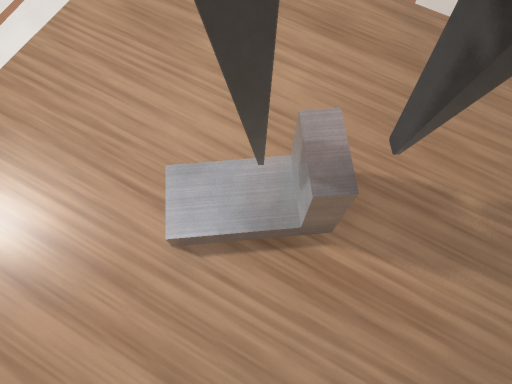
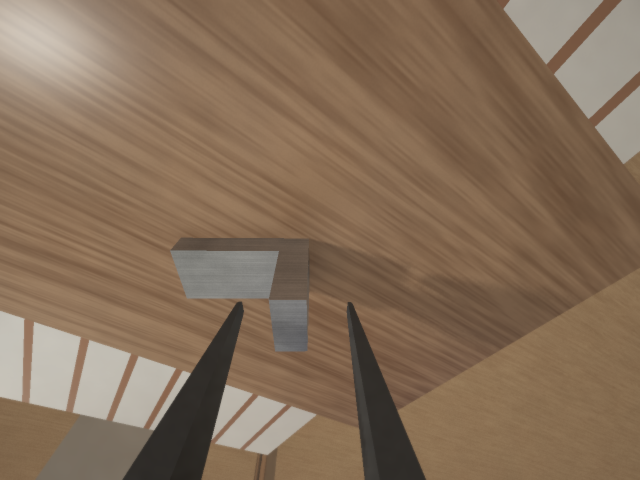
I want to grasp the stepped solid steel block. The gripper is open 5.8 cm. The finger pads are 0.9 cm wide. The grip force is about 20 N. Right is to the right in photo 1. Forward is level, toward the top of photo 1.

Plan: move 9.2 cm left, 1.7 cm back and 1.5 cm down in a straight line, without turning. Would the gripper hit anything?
Yes
